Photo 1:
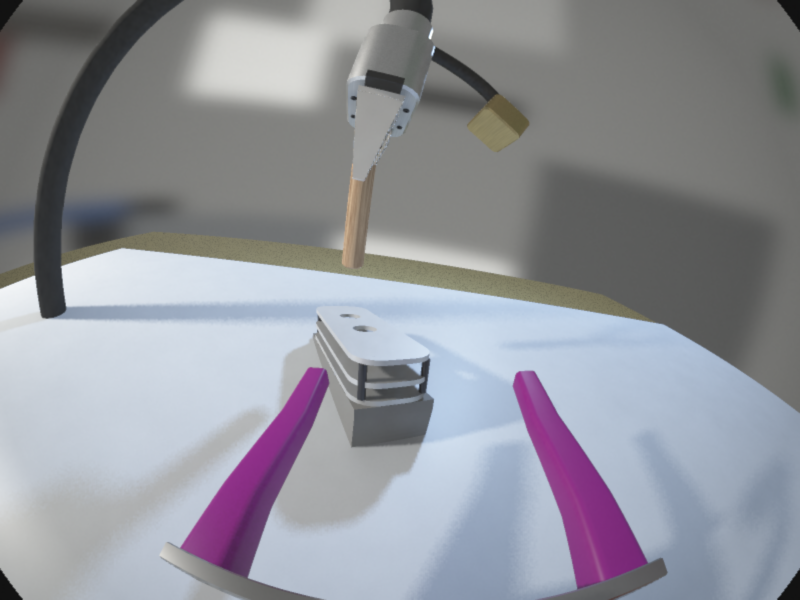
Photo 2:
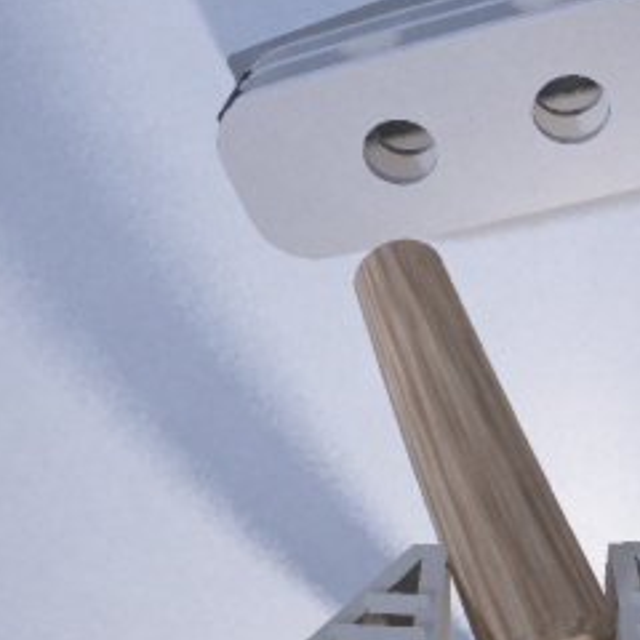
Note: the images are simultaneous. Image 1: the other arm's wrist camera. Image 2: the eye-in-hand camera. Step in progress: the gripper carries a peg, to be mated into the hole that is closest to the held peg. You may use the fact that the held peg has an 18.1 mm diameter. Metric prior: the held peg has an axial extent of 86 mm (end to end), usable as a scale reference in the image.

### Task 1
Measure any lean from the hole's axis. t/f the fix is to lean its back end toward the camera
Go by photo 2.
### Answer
false
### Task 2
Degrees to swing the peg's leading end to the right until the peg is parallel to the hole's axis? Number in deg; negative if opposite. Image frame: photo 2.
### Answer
18.3
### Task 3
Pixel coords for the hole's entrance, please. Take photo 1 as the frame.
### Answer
x=350, y=316
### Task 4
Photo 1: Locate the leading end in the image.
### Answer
x=352, y=265
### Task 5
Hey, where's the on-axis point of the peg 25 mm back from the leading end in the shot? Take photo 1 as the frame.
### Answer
x=355, y=237
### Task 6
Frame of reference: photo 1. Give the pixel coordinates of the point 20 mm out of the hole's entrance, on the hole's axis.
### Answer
x=351, y=293
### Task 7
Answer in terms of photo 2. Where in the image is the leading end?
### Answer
x=397, y=271
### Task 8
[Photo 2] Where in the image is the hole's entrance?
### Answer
x=399, y=153
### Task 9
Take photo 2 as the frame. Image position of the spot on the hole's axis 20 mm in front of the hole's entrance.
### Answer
x=390, y=200
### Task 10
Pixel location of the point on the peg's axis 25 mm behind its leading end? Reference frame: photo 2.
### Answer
x=429, y=355
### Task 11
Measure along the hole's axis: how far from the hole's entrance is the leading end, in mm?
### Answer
43.7 mm
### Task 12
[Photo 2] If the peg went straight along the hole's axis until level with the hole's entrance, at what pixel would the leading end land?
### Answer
x=417, y=155
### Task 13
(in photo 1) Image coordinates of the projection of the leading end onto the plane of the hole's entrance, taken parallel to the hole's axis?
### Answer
x=349, y=316
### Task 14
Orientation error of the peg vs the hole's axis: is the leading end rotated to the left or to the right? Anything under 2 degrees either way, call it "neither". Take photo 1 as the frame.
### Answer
neither
